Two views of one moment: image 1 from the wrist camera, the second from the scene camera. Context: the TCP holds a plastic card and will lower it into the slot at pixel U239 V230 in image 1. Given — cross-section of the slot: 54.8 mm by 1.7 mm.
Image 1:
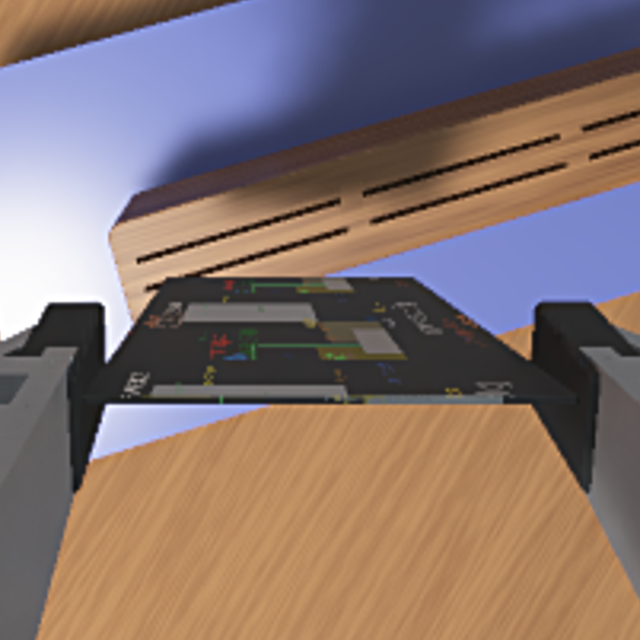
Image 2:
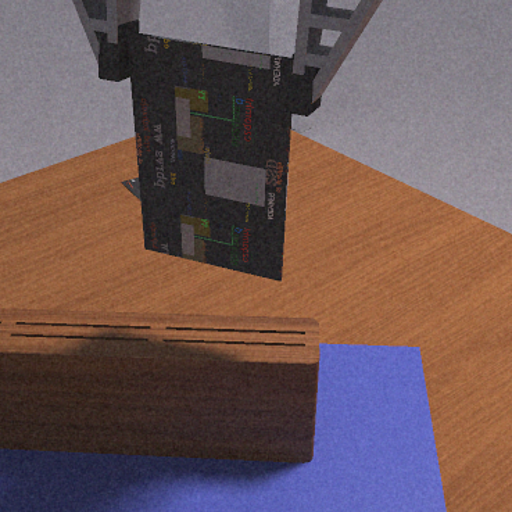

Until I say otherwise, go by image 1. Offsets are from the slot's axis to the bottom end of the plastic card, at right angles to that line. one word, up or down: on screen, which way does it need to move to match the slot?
up
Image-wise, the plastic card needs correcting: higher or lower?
Higher
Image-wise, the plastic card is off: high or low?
Low
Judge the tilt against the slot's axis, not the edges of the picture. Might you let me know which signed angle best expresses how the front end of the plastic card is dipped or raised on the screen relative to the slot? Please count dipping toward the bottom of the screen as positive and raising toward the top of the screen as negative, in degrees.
+6°
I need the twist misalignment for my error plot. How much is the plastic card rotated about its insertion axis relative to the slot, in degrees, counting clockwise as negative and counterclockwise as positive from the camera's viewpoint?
-16°
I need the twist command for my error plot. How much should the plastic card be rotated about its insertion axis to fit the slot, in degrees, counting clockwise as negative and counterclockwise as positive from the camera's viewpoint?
16°
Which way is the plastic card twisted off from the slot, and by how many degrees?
Clockwise, 16°
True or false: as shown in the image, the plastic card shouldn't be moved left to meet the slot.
False
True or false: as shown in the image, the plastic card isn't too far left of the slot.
True
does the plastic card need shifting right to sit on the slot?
no
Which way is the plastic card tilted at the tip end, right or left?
Right
